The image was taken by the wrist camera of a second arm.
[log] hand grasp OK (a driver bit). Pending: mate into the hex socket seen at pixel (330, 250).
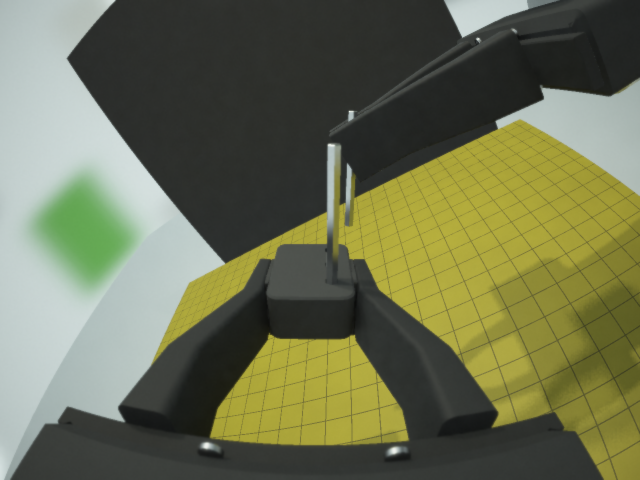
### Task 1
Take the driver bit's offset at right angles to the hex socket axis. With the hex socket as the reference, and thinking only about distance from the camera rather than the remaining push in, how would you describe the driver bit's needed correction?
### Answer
Closer to the camera
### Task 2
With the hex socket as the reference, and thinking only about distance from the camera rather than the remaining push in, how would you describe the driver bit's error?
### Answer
Further from the camera than the target
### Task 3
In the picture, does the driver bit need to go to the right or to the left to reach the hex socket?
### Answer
It needs to go to the left.
